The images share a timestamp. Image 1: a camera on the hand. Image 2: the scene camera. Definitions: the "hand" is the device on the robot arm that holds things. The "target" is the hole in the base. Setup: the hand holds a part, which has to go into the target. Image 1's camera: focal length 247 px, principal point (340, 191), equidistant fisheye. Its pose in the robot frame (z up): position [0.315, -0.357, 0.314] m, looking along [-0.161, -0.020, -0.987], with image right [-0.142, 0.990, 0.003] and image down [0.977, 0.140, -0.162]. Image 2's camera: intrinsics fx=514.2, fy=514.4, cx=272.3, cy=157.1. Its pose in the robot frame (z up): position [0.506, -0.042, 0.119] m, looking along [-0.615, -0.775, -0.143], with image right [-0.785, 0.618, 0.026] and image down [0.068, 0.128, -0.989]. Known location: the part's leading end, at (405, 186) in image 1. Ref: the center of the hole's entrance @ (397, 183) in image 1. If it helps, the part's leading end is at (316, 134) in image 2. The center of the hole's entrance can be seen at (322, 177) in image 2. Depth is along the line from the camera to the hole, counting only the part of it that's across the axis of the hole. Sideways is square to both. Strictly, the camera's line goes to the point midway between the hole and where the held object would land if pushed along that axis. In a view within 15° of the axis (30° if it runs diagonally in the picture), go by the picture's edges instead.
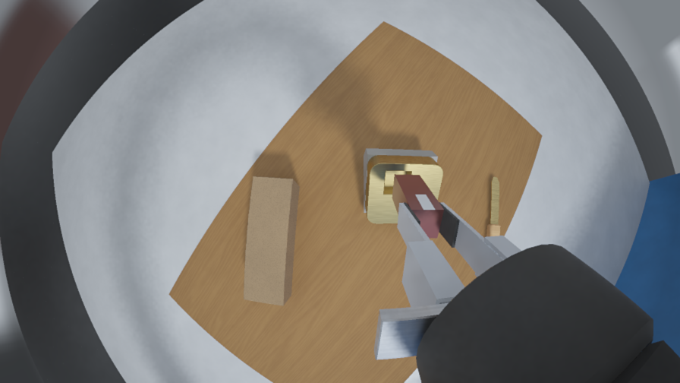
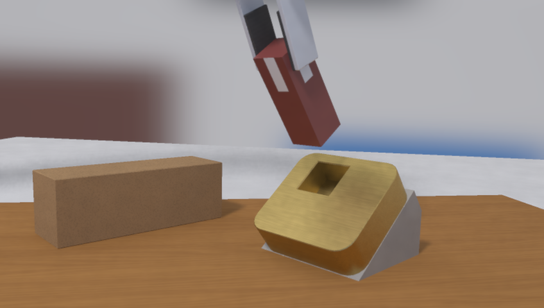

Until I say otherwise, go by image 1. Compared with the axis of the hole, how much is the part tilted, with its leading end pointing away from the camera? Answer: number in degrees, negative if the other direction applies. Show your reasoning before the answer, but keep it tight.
Leading end at (405, 186)
50 mm back along its center line: (418, 212)
If it were straight, that would be at (419, 215)
The difference has a component of 3.3 px towards the camera
At about 0.98 px/mm, that's 3.3 / 0.98 = 3.4 mm
Its back end leans asin(3.4 / 50) = 4° that way, so its leading end points away from the camera
So: 4

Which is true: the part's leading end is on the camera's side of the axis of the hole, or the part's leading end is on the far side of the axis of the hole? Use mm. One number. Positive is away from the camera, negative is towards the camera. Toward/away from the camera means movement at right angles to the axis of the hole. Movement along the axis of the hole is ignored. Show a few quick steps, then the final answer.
Image 1: leading end at (405, 186), hole at (397, 183)
Image 2: leading end at (316, 134), hole at (322, 177)
Let g be the gap along the axis, d the offset away from image 1's camera, and s the offset to the right in image 1
s ≈ 6.3 mm
In image 1 it looks 6.2 mm out along the axis: 0.5 g + 0.87 d - 0.02 s = 6.2
In image 2 it looks 28.5 mm out along the axis: 0.79 g - 0.58 d - 0.22 s = 28.5
Solving: g = 30.4 mm, d = -10.2 mm
So: -10.2
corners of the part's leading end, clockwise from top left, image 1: (394, 174), (419, 174), (416, 198), (392, 198)
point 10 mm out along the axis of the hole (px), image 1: (399, 187)
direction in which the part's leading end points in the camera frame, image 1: [0.02, -0.42, 0.90]
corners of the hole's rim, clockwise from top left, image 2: (317, 161), (349, 166), (328, 195), (297, 188)
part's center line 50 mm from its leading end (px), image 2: (289, 72)
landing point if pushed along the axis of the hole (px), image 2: (332, 166)
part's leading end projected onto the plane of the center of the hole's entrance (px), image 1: (399, 173)

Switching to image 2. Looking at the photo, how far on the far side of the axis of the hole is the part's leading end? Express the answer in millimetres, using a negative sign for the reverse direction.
7.3

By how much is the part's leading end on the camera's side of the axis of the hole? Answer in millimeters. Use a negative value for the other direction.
-7.3
